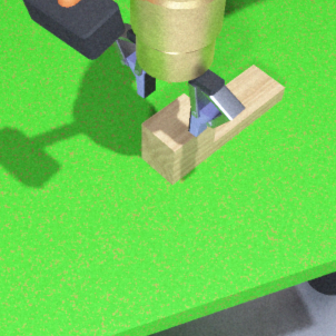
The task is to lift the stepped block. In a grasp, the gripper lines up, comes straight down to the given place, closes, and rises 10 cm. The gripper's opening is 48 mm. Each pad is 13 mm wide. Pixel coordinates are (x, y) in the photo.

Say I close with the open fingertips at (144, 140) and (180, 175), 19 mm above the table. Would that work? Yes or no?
Yes
